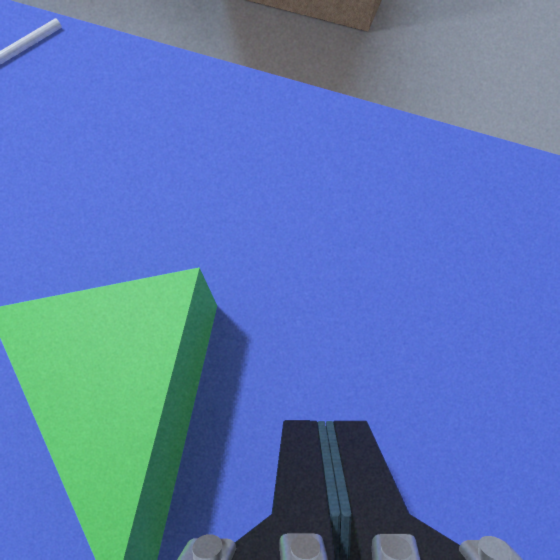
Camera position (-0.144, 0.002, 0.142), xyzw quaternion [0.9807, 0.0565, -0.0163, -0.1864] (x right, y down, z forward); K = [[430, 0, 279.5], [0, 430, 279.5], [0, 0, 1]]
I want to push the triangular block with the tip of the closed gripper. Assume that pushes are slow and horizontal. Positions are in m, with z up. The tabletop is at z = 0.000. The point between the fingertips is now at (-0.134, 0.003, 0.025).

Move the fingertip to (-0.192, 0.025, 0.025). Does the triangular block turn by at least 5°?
Yes.

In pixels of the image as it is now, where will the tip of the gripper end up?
(126, 337)

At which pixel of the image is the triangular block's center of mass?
(123, 384)

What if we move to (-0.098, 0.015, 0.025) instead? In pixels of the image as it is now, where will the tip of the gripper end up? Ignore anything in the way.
(467, 416)

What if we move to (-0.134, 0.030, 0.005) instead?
(325, 358)

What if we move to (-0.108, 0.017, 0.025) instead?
(430, 403)

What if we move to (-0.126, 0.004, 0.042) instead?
(371, 451)
